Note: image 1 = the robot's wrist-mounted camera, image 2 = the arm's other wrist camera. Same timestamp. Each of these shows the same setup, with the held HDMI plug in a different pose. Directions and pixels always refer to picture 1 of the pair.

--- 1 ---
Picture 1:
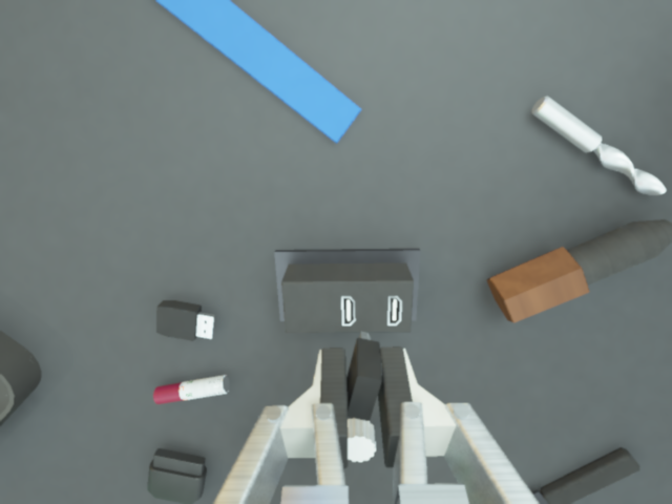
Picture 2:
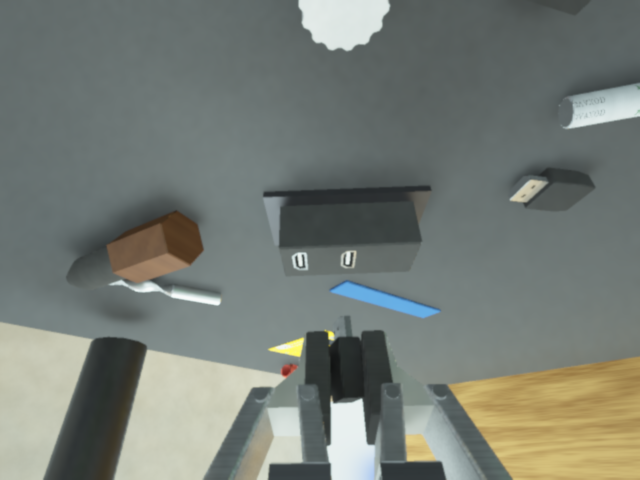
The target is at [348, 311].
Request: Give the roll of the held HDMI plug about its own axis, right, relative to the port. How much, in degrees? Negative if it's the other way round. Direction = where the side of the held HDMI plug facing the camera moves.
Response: 13
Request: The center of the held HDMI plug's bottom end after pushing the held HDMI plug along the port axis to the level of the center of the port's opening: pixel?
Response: [360, 311]

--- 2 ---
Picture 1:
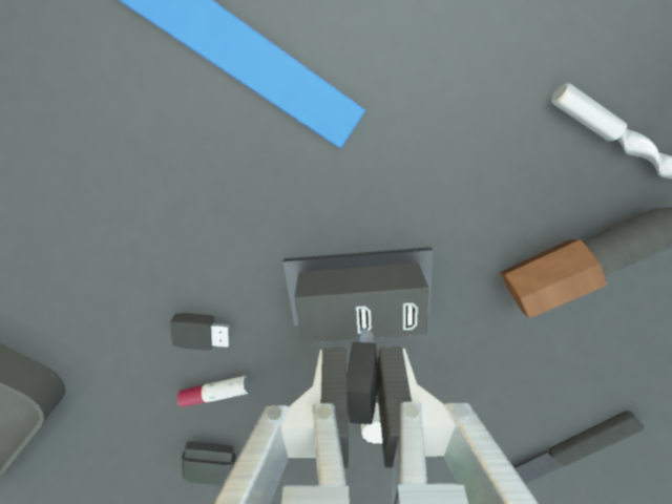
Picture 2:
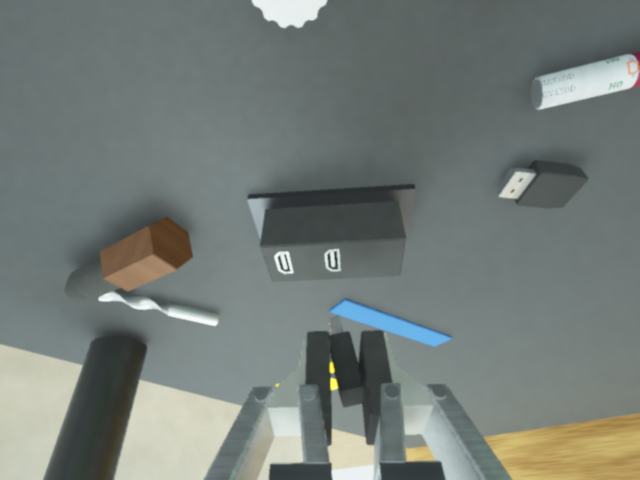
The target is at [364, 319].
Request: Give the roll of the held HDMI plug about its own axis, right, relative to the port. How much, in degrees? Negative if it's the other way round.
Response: -1
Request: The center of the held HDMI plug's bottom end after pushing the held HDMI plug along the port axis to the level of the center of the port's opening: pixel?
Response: [363, 303]

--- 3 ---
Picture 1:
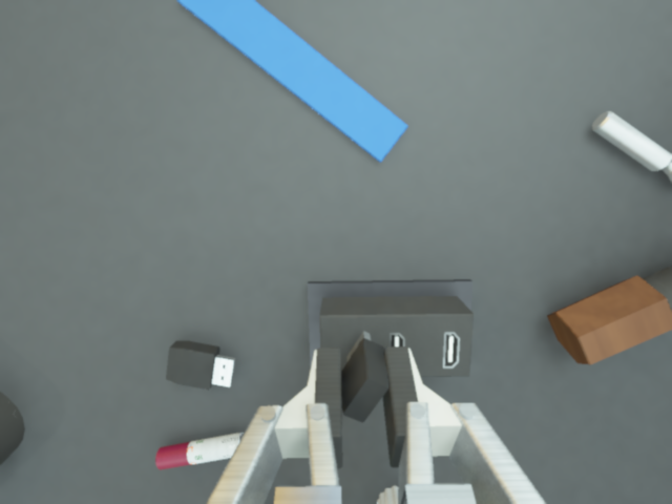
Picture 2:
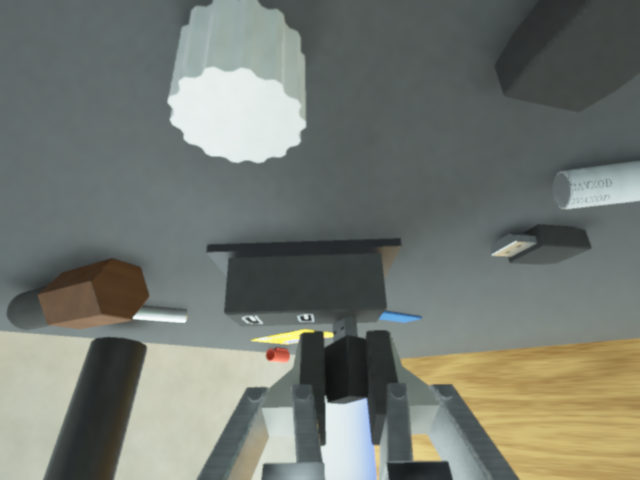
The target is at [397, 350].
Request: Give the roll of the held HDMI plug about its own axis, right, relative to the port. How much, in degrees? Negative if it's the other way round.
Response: 29
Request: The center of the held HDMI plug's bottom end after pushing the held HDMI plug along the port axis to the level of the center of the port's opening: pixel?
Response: [359, 344]
